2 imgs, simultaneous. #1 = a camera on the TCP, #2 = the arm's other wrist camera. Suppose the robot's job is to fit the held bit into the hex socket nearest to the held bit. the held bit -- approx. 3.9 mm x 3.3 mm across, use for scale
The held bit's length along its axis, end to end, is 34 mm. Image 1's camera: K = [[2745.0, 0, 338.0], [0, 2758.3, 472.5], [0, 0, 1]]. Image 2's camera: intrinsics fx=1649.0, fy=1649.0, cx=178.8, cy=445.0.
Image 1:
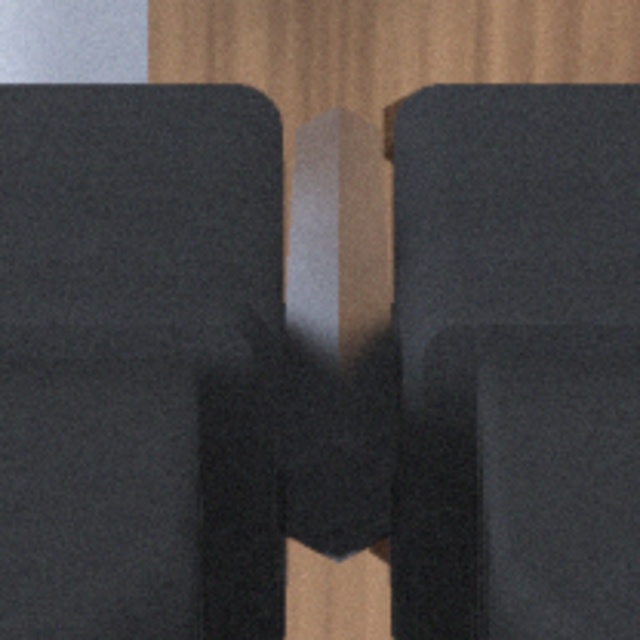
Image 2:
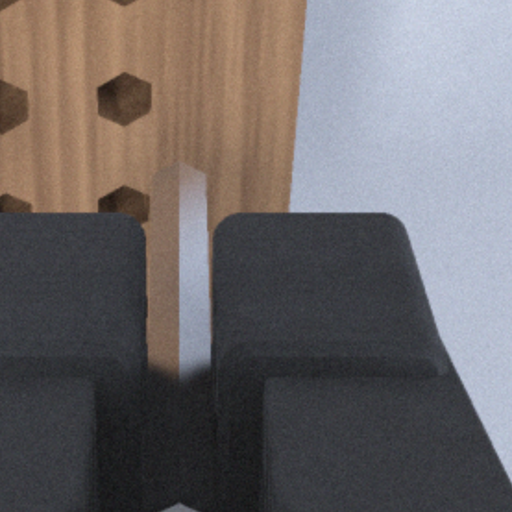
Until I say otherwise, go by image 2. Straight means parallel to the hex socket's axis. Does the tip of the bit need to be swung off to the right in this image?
No.
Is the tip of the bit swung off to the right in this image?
Yes.
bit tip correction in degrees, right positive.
-8
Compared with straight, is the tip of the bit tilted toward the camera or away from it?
The tip is tilted 8° away from the camera.
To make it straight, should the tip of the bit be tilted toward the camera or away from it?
The tip should be tilted 8° toward the camera.
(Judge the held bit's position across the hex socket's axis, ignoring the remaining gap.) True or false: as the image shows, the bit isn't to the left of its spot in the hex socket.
True
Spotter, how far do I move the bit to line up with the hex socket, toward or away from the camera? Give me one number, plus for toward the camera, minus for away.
+1.4 mm
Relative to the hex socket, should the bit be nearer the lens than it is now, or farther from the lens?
Nearer
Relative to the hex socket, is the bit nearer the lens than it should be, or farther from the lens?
Farther
